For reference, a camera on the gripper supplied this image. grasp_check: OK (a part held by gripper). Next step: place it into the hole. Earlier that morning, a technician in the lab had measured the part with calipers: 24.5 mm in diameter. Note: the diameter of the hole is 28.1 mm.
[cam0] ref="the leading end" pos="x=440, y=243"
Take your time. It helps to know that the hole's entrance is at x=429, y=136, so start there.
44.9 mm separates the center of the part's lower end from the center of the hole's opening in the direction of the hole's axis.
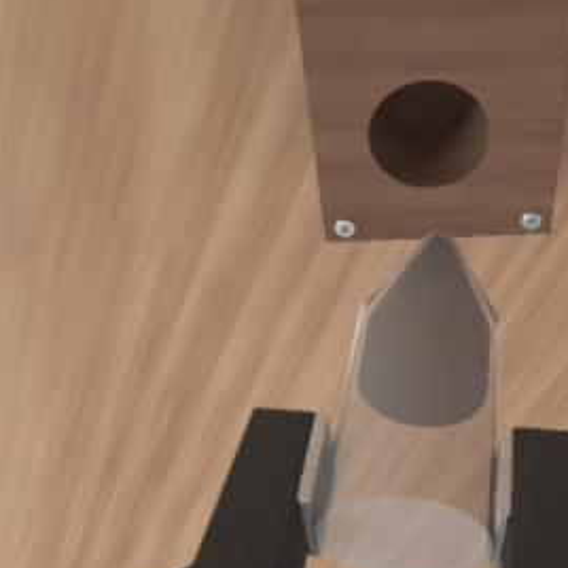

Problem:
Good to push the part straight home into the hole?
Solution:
No. Tilt the part's rear end 9 degrees right and 3 degrees to the near side, pivoting on its leading end. Move the part 4.6 mm to the far side. Then guide it straight in.
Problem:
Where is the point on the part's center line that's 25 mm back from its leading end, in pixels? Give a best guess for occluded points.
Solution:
x=428, y=342
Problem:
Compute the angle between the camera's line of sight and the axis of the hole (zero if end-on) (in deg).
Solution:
31 degrees
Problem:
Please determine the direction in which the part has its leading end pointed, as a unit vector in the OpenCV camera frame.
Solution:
[0.05, -0.74, 0.67]
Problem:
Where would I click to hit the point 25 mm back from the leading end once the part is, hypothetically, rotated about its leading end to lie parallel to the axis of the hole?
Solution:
x=450, y=336
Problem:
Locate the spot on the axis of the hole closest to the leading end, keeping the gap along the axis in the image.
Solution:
x=443, y=261
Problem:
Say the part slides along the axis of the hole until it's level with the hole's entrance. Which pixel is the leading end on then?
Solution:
x=426, y=119
